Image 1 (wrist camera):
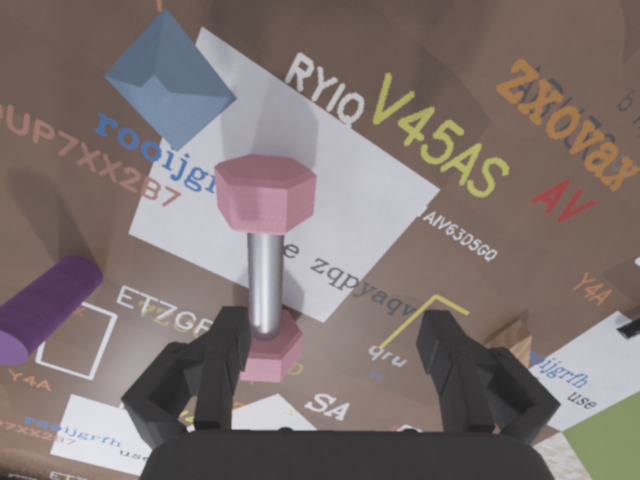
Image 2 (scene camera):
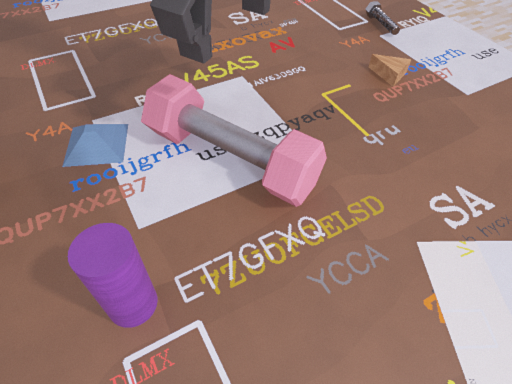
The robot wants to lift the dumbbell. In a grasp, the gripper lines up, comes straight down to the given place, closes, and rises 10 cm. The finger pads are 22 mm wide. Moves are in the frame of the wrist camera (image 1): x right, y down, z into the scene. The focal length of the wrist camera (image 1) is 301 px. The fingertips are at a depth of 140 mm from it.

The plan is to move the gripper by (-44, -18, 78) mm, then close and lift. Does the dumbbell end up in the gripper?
Yes.

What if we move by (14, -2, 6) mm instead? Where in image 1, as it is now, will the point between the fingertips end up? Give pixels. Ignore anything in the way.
(362, 317)

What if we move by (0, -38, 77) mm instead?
(329, 242)

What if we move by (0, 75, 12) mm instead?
(334, 468)

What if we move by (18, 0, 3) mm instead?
(373, 324)

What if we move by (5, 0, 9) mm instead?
(344, 320)

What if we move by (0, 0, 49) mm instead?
(331, 304)

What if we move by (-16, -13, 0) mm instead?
(300, 298)

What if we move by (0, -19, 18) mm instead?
(333, 279)
